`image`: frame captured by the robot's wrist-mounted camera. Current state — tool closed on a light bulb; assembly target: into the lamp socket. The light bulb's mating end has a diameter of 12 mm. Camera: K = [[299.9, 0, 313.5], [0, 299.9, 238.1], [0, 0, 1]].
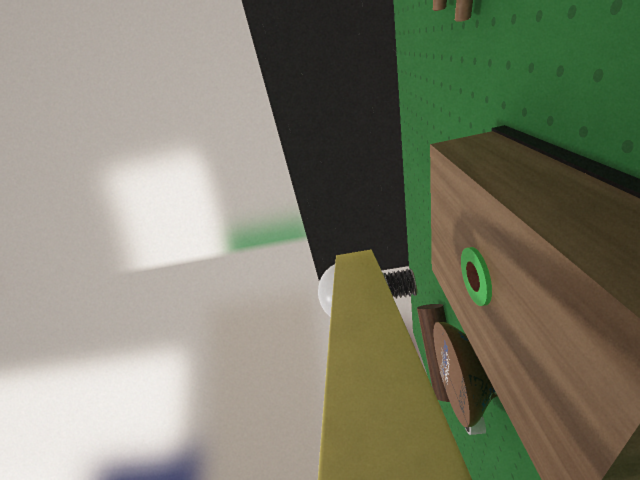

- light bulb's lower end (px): [413, 281]
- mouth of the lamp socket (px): [472, 276]
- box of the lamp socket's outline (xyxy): [466, 261, 479, 292]
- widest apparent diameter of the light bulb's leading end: 28 px
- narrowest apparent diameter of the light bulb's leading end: 5 px
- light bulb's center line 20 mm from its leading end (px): [366, 289]
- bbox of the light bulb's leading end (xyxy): [410, 268, 417, 295]
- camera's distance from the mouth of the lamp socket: 14.2 cm
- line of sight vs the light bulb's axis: 80°
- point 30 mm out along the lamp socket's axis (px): [399, 287]
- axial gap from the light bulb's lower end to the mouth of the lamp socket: 24 mm
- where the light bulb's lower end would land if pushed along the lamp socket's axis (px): [472, 272]

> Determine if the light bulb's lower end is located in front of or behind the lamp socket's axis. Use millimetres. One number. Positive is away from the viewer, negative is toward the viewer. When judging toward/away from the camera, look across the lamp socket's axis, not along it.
-1

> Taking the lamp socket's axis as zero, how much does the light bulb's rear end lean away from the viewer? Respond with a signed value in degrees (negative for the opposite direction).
0

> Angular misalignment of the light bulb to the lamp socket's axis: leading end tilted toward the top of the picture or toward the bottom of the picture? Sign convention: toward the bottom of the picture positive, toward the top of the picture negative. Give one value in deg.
0
